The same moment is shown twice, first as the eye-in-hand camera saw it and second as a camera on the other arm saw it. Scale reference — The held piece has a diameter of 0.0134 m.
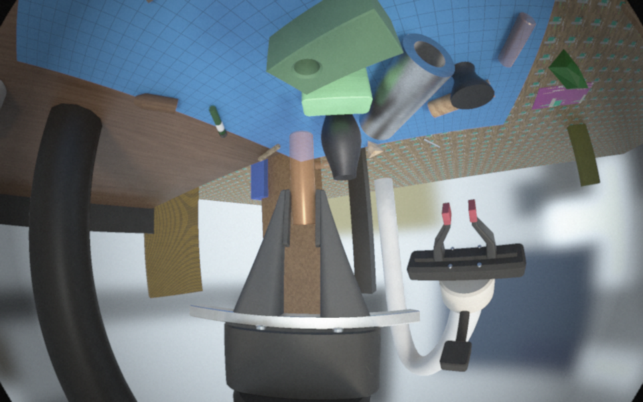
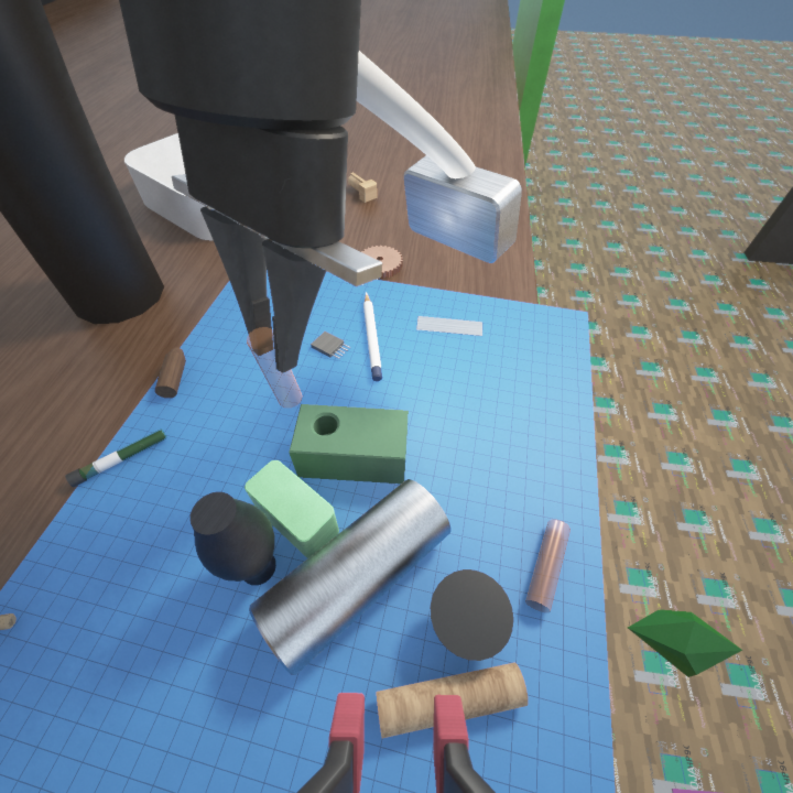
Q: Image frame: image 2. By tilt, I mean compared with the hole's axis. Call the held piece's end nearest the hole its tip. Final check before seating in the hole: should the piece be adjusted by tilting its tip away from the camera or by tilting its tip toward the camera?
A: It should be adjusted by tilting its tip 2.2° toward the camera.

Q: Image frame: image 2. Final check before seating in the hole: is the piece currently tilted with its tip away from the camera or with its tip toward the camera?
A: It is tilted with its tip 2.2° away from the camera.

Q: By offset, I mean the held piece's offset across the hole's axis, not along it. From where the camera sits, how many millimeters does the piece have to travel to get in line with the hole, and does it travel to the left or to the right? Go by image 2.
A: 15.7 mm, to the right

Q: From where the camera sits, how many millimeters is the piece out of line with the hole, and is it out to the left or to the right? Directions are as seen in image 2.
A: 15.7 mm, to the left

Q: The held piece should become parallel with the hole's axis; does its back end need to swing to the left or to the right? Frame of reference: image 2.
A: right

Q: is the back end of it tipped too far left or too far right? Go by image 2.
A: left

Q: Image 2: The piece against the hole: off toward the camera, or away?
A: toward the camera

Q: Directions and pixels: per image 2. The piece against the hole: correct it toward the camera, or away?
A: away

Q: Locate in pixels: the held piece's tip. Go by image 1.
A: (301, 134)

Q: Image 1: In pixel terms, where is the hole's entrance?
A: (307, 69)

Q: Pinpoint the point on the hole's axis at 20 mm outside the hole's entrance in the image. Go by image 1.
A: (308, 96)

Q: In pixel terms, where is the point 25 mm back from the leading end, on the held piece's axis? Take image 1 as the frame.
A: (302, 177)

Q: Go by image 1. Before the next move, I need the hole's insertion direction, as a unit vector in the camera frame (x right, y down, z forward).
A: [-0.06, -0.99, 0.13]

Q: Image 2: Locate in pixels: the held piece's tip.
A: (290, 399)

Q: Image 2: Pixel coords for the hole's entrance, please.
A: (325, 424)

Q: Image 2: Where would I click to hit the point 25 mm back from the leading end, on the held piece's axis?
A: (277, 371)

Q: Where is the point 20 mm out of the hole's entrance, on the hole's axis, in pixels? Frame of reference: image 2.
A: (321, 405)

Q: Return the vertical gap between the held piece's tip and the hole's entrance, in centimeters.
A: 3.63

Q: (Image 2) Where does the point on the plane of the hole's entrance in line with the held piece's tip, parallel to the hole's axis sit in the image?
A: (301, 434)

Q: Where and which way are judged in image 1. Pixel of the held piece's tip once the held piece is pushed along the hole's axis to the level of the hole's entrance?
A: (299, 84)

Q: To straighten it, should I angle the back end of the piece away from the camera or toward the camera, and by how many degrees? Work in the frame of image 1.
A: Toward the camera, 5.5 degrees

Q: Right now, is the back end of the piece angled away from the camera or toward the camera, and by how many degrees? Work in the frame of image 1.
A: Away from the camera, 5.5 degrees
